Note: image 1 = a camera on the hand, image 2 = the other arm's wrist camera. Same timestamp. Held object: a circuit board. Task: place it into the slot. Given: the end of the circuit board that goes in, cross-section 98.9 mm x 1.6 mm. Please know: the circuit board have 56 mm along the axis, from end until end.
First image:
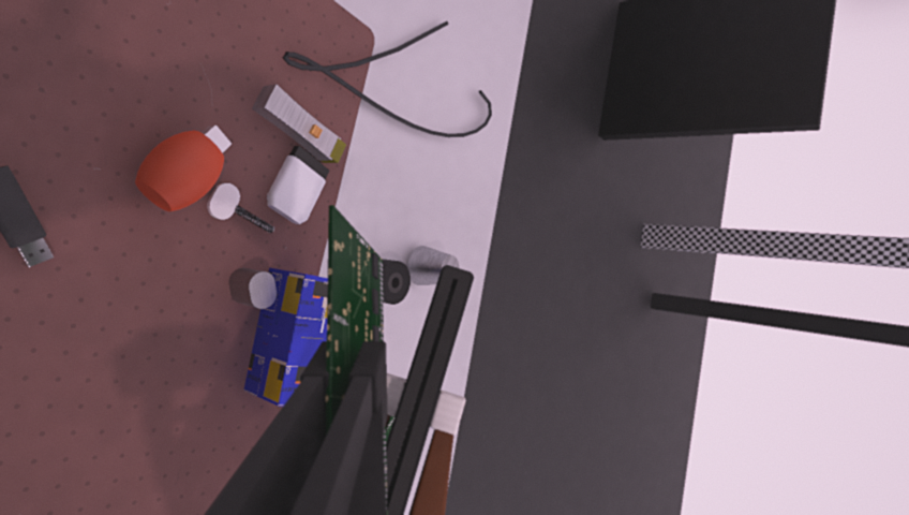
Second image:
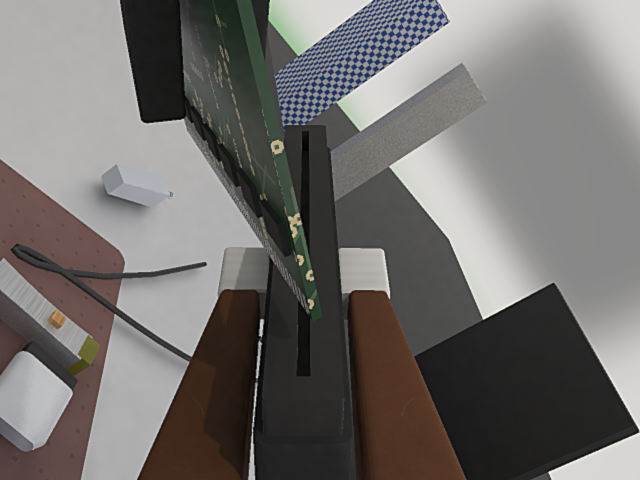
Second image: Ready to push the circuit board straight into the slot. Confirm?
Not yet. Tilt the circuit board's back end 11° right, pivoting on its leading end. Twist it 20° clockwise, as seen from its back end. Move the circuit board 1.5 cm right and 0.3 cm closer to the camera. Then slide it straight in.
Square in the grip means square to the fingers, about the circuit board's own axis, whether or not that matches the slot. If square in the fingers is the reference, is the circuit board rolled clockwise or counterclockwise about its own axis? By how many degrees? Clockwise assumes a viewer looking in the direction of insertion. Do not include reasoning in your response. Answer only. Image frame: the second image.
3° counterclockwise
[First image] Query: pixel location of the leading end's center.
x=382, y=382
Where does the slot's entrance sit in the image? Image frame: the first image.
x=418, y=399
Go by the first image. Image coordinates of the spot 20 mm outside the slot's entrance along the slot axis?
x=417, y=399
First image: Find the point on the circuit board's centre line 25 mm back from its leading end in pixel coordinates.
x=362, y=376
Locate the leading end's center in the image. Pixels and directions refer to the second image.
x=234, y=196
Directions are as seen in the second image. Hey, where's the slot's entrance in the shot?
x=304, y=214
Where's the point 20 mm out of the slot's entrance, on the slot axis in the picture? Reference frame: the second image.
x=305, y=124
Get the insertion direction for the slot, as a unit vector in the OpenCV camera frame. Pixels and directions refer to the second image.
[-0.02, 0.86, 0.50]
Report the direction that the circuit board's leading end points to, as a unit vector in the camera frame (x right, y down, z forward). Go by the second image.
[0.18, 0.84, 0.51]
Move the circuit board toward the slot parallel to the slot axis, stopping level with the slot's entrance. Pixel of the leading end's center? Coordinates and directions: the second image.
x=235, y=210
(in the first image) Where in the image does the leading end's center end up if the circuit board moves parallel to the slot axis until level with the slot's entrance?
x=383, y=383
